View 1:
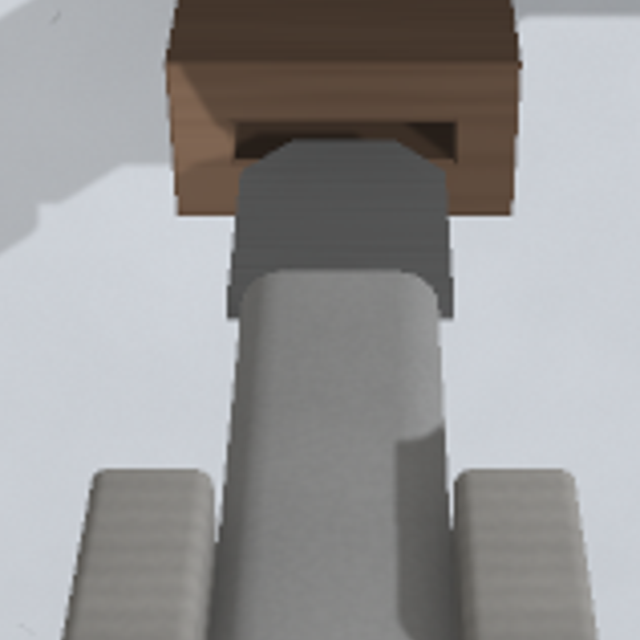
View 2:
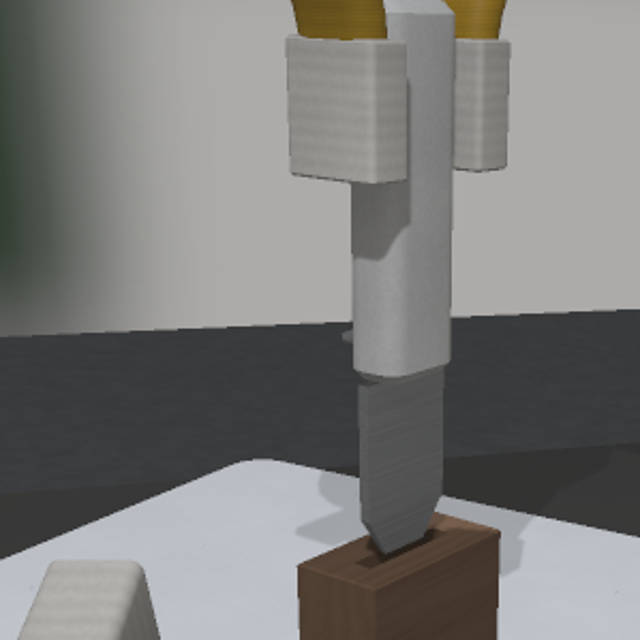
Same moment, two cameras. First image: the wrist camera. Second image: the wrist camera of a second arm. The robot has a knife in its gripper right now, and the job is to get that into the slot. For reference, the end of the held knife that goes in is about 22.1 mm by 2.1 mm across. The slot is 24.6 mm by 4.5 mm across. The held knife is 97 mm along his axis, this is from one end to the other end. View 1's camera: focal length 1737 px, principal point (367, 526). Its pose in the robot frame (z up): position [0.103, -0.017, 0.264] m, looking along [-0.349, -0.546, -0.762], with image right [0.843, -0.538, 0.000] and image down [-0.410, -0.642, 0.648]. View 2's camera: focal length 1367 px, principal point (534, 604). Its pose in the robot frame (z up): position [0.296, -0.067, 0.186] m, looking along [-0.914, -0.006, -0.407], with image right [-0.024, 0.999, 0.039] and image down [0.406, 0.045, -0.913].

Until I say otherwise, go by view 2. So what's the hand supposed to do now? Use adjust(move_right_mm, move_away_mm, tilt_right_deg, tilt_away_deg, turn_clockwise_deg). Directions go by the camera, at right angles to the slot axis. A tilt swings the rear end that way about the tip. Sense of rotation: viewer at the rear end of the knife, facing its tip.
adjust(0.0, 0.0, 0, 0, 0)

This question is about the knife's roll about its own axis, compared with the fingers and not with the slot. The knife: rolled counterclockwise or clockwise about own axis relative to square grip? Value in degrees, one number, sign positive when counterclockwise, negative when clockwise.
0.0
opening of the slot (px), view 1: (343, 143)
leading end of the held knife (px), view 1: (343, 144)
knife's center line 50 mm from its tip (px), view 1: (338, 412)
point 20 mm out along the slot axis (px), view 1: (341, 237)
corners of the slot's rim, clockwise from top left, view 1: (233, 125), (454, 125), (452, 161), (235, 161)
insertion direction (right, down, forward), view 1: [0.00, -0.65, 0.76]
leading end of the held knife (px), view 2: (402, 544)
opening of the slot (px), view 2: (402, 545)
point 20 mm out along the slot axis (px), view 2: (402, 446)
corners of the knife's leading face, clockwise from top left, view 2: (381, 552), (418, 536), (422, 537), (386, 553)
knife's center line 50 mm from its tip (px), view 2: (402, 284)
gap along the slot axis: 0.02 cm
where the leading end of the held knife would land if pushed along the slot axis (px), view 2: (402, 545)
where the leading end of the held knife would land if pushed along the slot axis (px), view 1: (343, 143)

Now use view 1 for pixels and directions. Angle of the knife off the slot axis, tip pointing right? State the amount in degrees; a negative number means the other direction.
0.0
